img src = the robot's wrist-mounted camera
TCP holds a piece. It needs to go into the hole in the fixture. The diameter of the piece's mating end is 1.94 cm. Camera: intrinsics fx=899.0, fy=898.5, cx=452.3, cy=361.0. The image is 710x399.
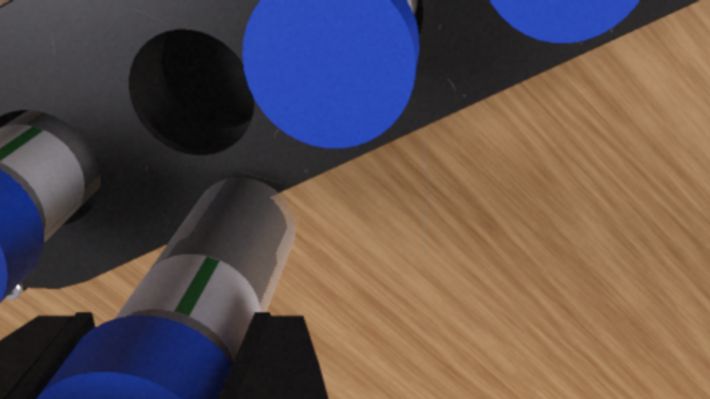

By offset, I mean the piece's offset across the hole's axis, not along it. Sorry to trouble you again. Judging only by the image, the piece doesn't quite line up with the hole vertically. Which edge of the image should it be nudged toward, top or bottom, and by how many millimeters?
Top, 24.2 mm

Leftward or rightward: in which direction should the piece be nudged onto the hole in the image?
Leftward
